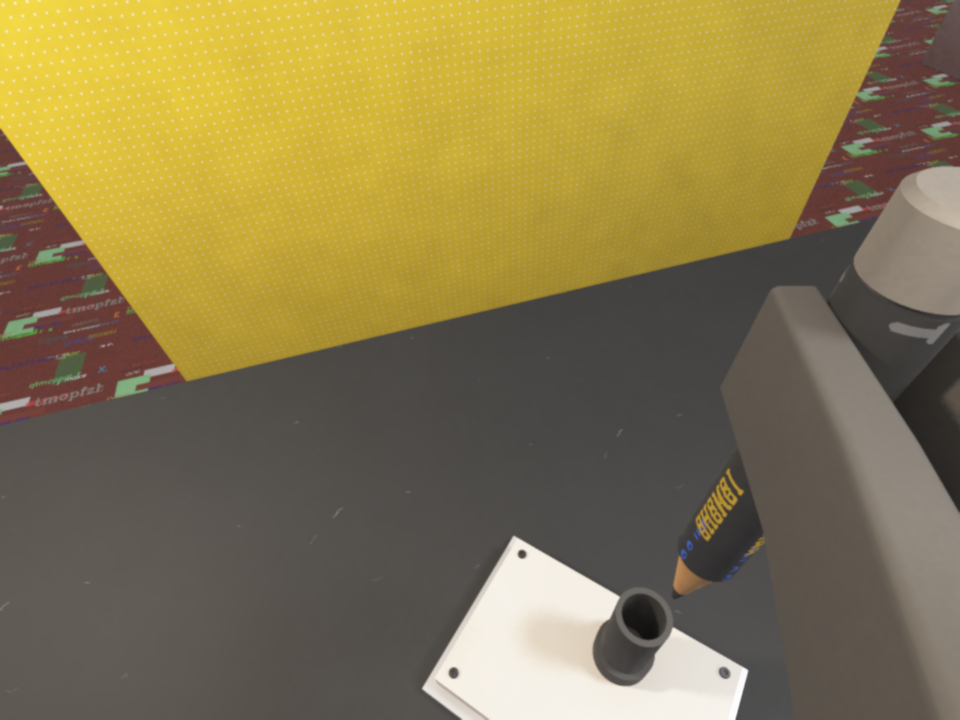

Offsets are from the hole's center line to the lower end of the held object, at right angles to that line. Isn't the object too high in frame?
No
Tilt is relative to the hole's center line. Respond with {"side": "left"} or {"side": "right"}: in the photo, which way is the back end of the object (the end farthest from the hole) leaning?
{"side": "right"}
